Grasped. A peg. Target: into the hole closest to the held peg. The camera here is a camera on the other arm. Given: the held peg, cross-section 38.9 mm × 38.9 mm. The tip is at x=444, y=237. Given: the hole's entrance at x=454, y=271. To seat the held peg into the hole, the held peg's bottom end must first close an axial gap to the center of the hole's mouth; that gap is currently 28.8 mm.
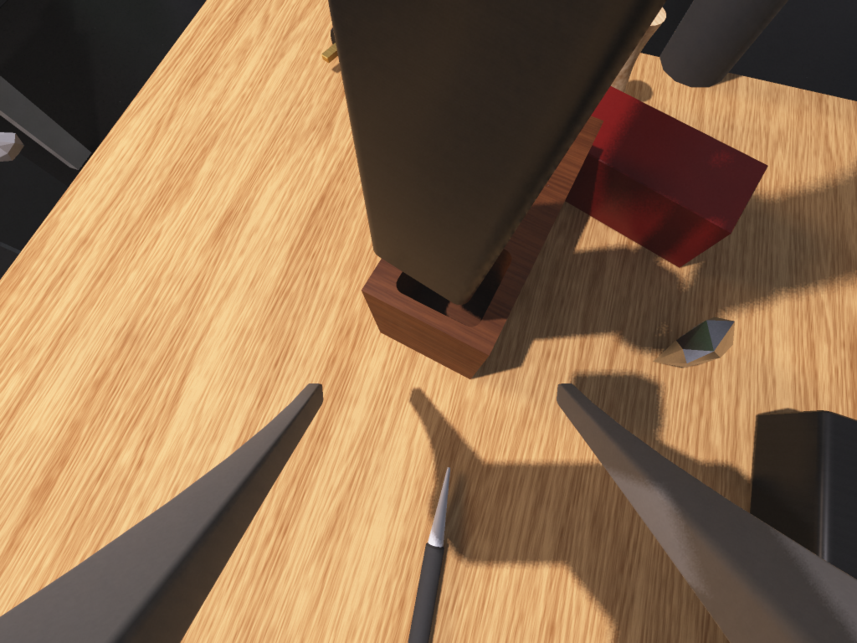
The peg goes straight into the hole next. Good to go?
Not yet. Swing the peg's tail end 5 degrees left and 4 degrees farther from the camera, pivoting on its tip. Twist it 4 degrees counterclockwise, as seen from its tail end. Move the peg 6 mm right and 1 mm farther from the camera. Then slide it straight in.
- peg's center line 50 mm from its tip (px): x=470, y=136
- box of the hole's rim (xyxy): [392, 217, 515, 330]
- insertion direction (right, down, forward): [0.00, 0.30, 0.95]
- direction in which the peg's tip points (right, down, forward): [-0.07, 0.22, 0.97]
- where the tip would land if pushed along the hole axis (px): x=441, y=272
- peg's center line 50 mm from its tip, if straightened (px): x=455, y=120
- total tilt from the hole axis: 6 degrees
